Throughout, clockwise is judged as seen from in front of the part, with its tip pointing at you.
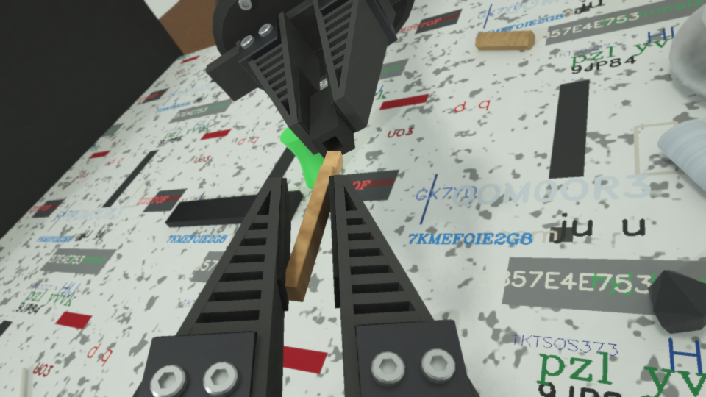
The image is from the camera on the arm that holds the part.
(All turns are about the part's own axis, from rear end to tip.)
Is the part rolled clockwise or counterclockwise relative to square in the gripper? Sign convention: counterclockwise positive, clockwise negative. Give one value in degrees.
-10.3
